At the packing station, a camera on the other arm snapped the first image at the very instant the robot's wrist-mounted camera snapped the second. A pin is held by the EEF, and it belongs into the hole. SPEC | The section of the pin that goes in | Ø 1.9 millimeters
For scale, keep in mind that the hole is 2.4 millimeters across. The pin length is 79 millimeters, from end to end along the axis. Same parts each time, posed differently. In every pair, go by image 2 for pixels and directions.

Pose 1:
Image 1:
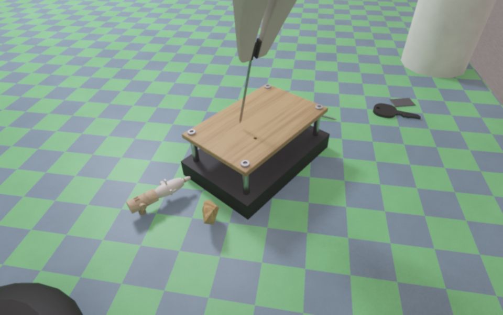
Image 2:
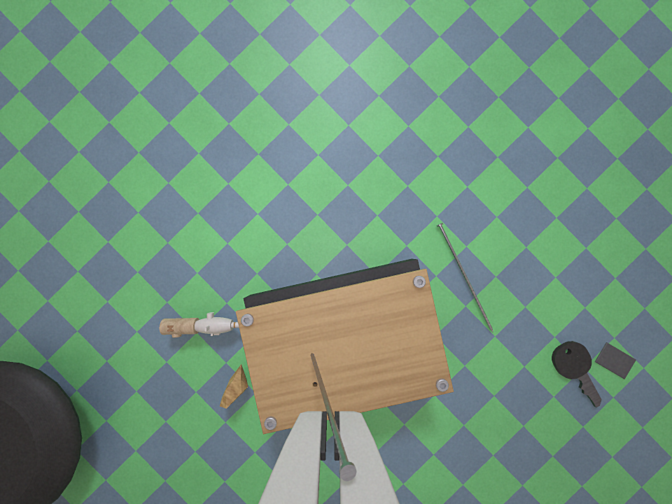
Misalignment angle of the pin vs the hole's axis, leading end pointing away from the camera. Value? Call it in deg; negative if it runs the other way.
-1
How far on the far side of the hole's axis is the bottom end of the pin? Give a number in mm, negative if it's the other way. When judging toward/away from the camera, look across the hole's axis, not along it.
-17.3
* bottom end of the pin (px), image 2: (311, 353)

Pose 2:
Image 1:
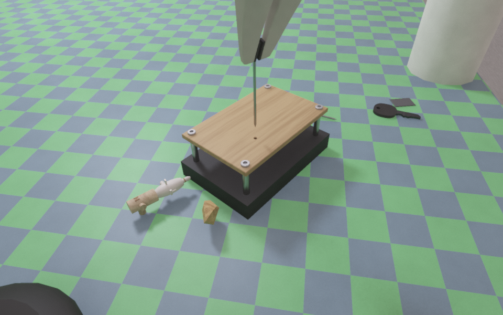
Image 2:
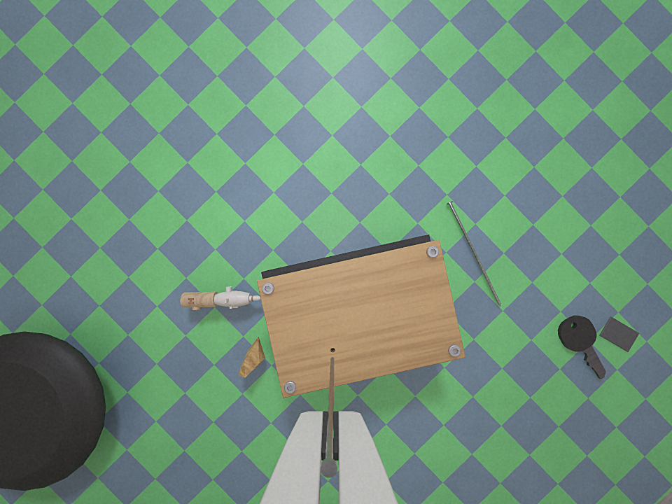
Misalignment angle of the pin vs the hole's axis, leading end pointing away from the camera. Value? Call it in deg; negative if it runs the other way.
0
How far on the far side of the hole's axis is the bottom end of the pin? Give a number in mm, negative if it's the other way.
0.0
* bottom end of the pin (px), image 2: (332, 357)

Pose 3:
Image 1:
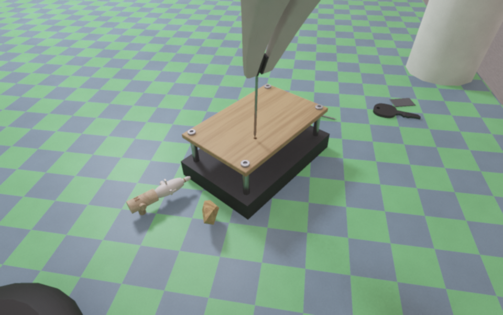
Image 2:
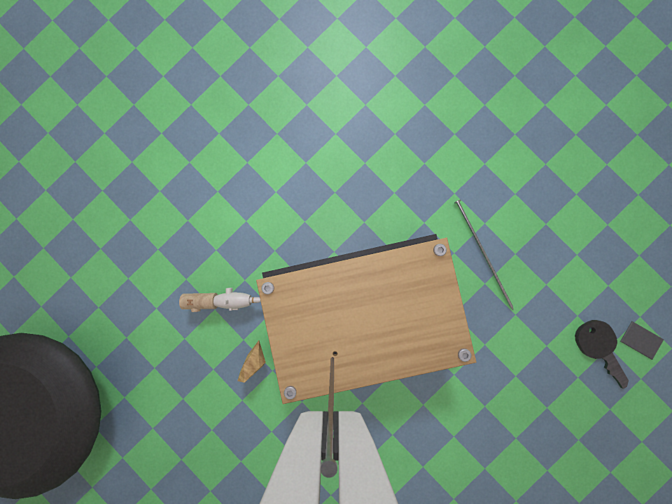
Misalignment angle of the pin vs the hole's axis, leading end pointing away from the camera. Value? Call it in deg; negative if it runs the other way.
-2
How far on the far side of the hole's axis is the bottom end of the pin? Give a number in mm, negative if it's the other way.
1.1
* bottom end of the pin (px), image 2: (332, 357)

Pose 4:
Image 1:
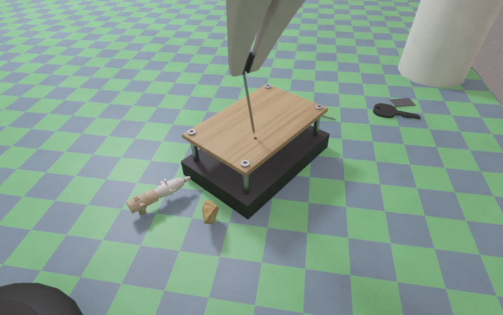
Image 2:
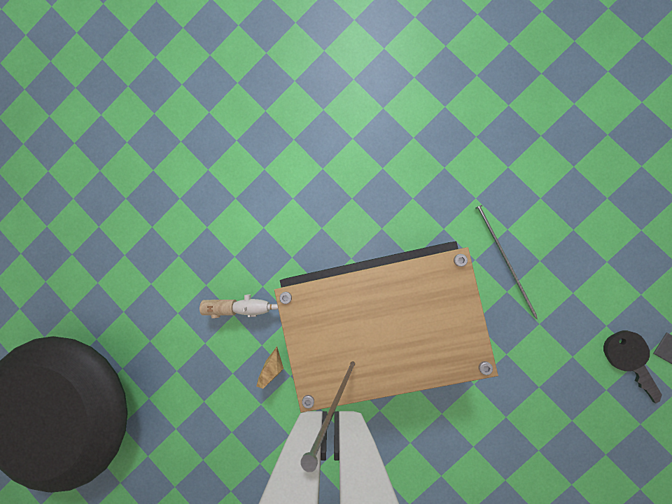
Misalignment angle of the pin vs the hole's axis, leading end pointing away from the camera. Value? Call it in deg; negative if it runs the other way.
1
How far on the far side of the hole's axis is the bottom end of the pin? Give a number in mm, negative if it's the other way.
-2.3
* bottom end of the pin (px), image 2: (353, 361)
